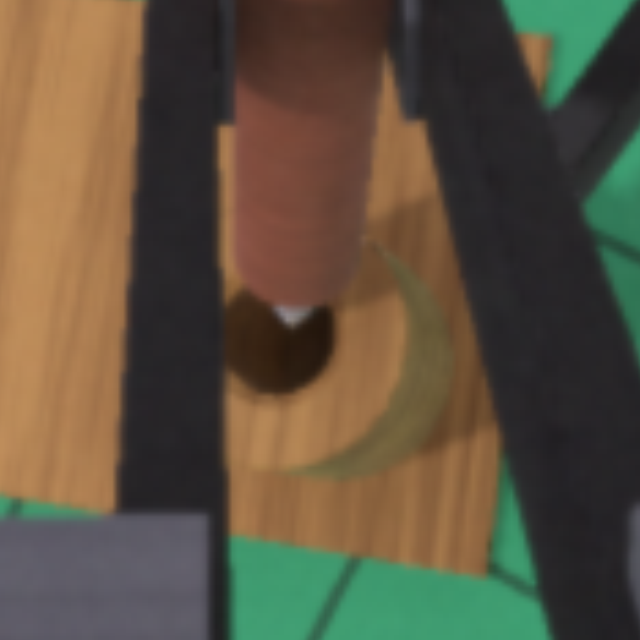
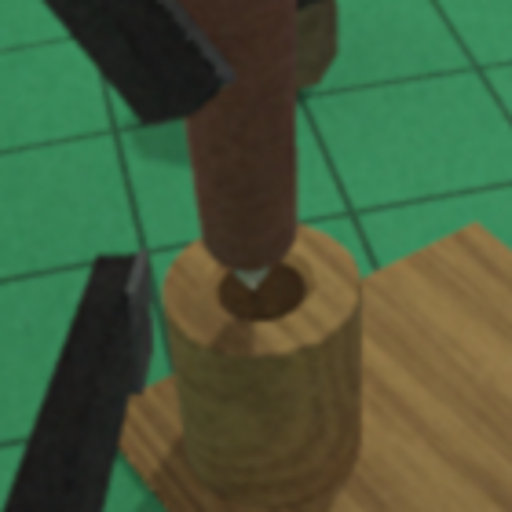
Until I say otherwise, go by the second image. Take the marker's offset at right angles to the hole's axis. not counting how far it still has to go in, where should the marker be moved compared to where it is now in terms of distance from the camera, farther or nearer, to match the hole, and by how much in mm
farther, 2.6 mm

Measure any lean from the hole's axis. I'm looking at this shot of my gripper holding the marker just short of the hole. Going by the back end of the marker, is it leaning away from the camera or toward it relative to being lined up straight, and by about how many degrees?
Toward the camera, 22°

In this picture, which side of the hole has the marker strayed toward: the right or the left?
It has strayed toward the left.
